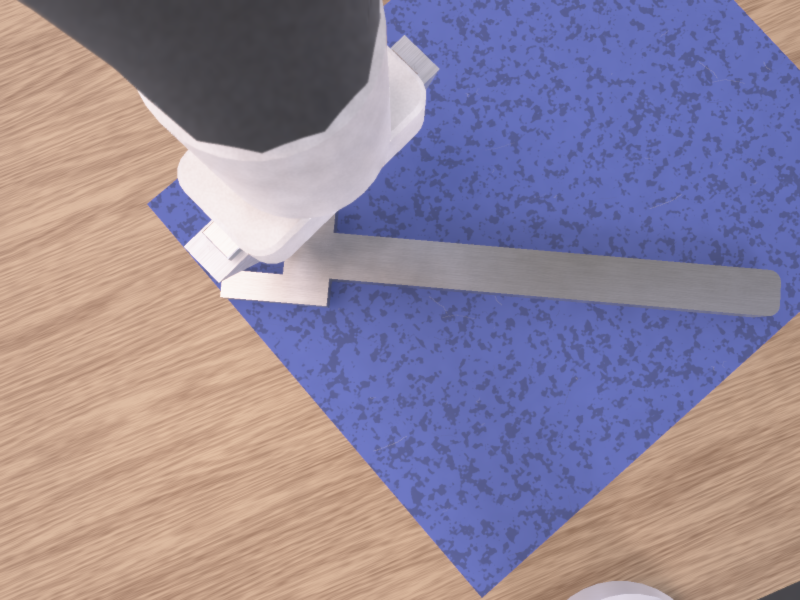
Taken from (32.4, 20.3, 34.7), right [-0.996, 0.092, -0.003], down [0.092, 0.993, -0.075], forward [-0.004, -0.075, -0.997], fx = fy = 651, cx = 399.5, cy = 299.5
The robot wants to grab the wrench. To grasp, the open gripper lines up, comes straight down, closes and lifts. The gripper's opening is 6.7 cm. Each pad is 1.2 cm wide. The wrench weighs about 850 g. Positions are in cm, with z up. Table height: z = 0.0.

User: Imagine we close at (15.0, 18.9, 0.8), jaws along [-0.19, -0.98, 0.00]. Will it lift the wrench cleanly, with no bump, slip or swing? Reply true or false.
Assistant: false
